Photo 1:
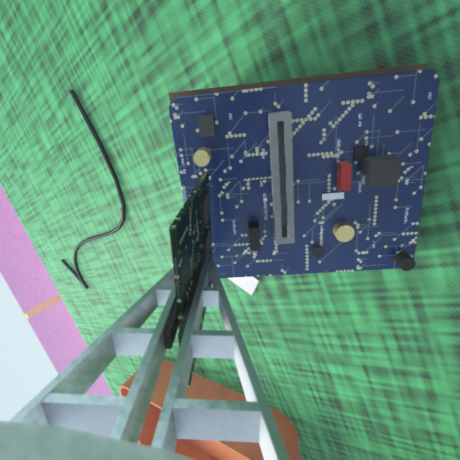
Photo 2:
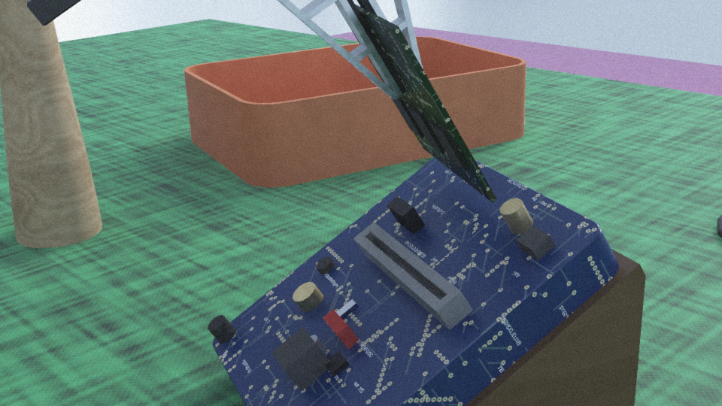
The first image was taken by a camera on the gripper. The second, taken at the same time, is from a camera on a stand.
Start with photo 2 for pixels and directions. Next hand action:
Twist the gripped module 5° counterclockwise, as seen from its rear end. Move the gripped module 2.63 cm left and 2.12 cm towards the camera. Then push it straight in.
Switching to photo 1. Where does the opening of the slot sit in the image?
[283, 183]
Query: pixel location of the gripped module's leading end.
[209, 226]
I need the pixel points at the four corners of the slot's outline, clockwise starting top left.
[277, 121], [283, 120], [287, 237], [282, 237]
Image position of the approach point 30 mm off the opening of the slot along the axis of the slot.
[293, 210]
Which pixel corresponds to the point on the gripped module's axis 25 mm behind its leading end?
[200, 255]
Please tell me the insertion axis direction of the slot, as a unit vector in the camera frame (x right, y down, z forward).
[0.06, -0.38, 0.92]
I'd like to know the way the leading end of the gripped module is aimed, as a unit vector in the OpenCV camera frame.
[0.06, -0.37, 0.93]
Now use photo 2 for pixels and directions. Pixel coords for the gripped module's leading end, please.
[457, 172]
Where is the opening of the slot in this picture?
[402, 262]
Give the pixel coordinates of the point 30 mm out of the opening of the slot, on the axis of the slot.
[345, 180]
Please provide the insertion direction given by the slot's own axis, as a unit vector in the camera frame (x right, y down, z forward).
[0.50, 0.72, 0.49]
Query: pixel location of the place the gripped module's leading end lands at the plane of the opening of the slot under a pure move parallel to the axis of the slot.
[460, 176]
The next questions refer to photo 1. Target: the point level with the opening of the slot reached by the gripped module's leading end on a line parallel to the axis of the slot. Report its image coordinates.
[209, 225]
